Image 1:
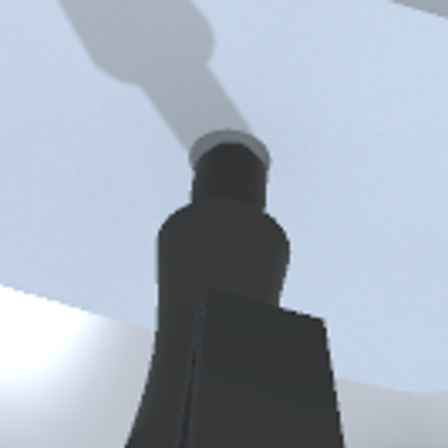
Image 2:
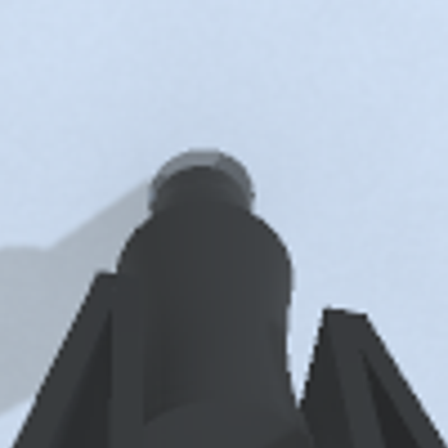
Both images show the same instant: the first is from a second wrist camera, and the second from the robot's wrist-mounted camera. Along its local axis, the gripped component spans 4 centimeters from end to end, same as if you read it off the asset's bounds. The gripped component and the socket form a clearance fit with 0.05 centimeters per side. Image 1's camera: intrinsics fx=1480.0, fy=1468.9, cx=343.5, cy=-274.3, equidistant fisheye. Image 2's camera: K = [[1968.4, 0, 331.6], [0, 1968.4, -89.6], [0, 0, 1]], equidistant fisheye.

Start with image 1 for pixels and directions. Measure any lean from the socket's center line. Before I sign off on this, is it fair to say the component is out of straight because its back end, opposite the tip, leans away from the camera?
No
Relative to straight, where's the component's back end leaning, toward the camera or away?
It's leaning toward the camera.
